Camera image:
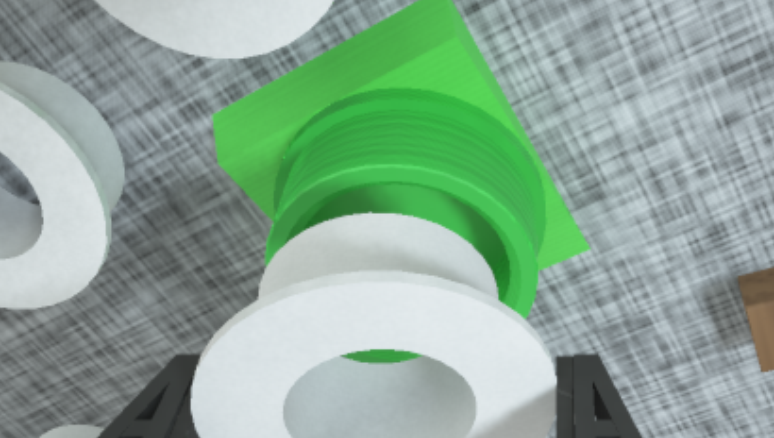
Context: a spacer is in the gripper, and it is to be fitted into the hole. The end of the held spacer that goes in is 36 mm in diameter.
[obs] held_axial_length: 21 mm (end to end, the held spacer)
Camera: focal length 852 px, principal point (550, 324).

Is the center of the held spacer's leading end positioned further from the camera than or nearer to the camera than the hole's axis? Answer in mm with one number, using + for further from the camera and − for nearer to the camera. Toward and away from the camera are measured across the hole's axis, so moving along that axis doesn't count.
-12.0
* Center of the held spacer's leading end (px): (381, 306)
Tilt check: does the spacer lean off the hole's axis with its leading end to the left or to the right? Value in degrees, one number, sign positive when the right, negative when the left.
-6
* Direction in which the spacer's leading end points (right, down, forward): [-0.14, -0.70, 0.70]
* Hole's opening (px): (403, 280)
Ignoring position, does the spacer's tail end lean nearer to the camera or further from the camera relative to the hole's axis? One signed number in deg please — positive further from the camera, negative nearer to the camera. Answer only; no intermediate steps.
0
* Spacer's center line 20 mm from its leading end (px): (382, 406)
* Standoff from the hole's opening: 20.7 mm
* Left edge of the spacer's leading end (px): (258, 297)
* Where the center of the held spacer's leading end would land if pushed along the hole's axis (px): (395, 225)
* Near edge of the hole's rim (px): (417, 193)
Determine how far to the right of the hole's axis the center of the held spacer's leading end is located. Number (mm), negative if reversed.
-2.9
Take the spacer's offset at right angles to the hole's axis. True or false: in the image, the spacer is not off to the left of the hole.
False
